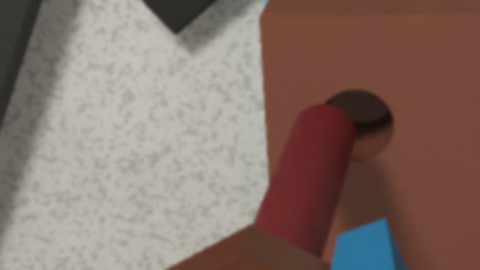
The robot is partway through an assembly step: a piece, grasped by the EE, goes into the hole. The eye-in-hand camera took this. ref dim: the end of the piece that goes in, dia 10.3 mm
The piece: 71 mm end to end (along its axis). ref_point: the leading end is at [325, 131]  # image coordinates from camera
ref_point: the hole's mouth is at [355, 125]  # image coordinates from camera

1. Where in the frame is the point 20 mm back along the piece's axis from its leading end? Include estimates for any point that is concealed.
[308, 180]

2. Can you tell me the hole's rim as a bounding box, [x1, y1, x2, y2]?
[317, 89, 394, 161]

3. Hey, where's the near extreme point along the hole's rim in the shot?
[363, 90]

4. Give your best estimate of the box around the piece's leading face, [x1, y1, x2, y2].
[300, 108, 349, 153]

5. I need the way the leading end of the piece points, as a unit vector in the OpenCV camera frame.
[0.00, -0.37, 0.93]

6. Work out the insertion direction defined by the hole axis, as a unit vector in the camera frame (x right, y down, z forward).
[-0.05, -0.35, 0.94]

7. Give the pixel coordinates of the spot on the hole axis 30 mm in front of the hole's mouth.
[343, 193]

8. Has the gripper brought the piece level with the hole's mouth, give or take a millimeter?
no

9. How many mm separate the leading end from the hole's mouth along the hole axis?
11 mm

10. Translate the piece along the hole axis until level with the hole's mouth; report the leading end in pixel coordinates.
[330, 108]

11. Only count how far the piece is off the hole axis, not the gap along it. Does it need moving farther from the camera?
Yes.

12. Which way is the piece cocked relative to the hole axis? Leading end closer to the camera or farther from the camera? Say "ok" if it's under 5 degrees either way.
ok

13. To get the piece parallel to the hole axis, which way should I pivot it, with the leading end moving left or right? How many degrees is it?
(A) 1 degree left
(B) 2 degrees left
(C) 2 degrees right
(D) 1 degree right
B

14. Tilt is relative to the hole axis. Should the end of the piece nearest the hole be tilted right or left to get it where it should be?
left
